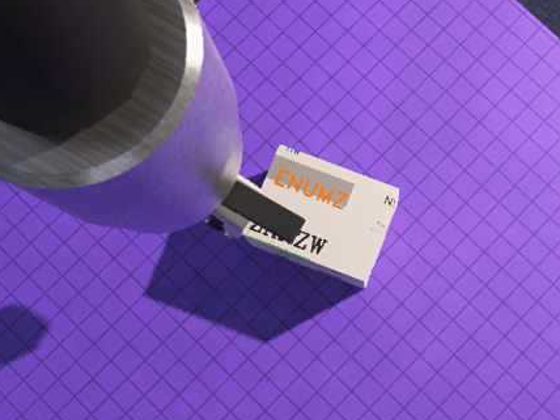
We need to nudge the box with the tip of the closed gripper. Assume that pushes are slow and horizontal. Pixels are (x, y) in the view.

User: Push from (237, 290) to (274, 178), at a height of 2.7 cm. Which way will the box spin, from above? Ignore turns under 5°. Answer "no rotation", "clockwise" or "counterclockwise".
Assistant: clockwise
